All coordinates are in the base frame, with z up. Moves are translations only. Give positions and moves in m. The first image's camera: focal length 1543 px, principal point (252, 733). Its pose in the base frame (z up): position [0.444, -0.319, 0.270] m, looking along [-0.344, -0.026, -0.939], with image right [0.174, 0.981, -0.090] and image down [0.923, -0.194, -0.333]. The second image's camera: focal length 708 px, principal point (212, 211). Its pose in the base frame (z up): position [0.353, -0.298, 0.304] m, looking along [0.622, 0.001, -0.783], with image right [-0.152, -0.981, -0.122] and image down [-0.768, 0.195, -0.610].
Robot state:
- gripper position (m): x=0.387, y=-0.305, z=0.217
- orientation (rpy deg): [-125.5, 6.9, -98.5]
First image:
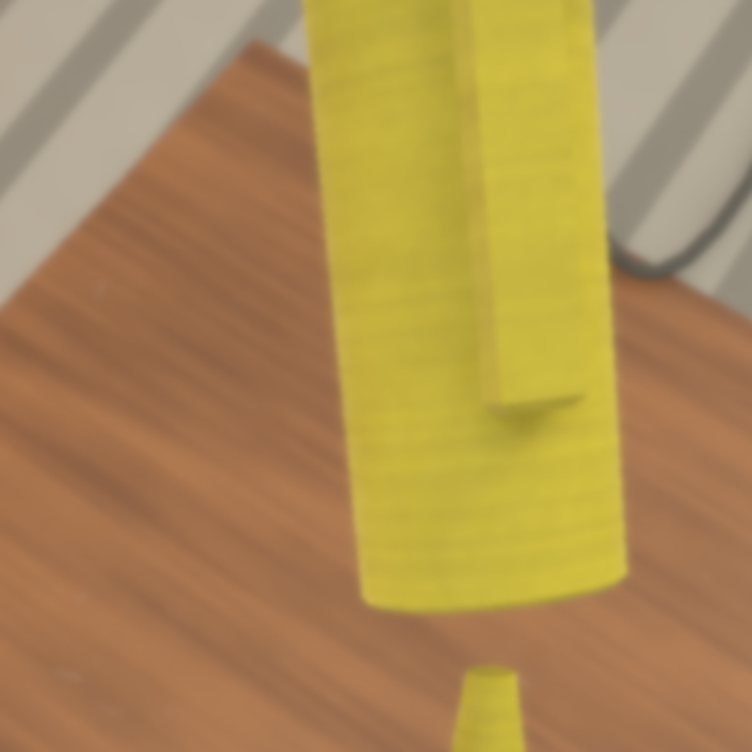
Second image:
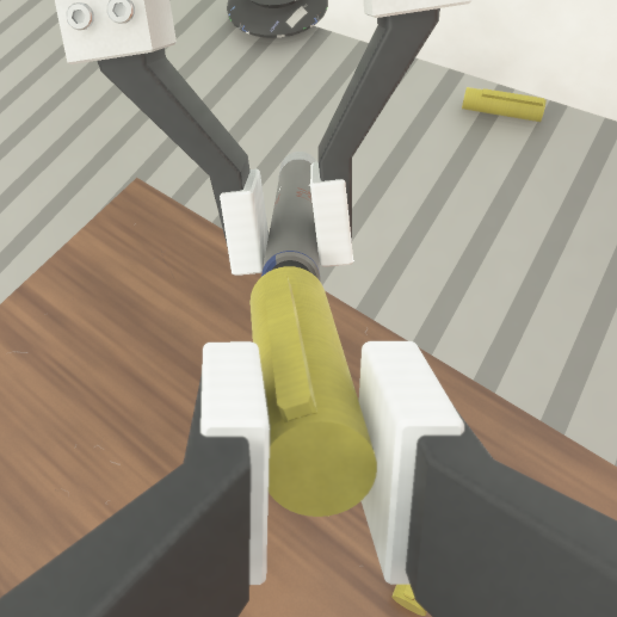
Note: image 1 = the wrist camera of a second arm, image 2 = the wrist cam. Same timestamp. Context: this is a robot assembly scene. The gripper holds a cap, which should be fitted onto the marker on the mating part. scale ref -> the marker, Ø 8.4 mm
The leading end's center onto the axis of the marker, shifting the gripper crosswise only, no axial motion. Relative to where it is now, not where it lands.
x=-0.002, y=0.001, z=-0.004
